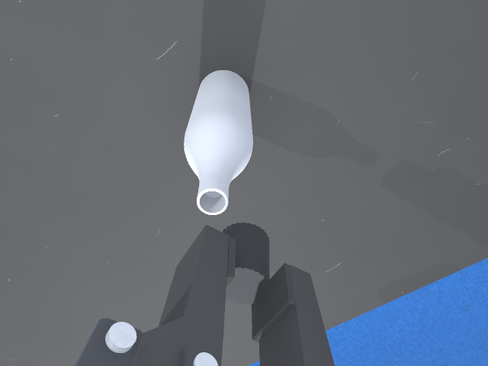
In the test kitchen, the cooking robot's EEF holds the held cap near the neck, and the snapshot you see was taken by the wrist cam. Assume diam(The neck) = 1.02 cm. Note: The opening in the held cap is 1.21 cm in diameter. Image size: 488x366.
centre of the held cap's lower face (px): x=244, y=241
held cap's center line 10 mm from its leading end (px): x=242, y=265
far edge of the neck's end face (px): x=212, y=215
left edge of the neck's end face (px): x=196, y=201
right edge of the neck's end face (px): x=228, y=202
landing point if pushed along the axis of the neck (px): x=243, y=226
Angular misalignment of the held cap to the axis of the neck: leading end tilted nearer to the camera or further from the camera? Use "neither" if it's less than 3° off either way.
nearer
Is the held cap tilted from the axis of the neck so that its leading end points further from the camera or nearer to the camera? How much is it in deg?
7° nearer
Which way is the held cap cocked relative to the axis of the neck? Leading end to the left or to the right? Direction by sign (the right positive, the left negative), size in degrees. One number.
+4
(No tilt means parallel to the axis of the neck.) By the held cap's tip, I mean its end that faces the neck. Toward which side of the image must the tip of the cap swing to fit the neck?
Left
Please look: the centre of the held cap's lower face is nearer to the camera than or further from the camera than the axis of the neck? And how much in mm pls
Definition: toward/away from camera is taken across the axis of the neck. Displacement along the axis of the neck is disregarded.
9 mm further
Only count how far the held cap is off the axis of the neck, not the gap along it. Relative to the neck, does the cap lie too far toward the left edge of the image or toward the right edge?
It lies too far toward the right edge.
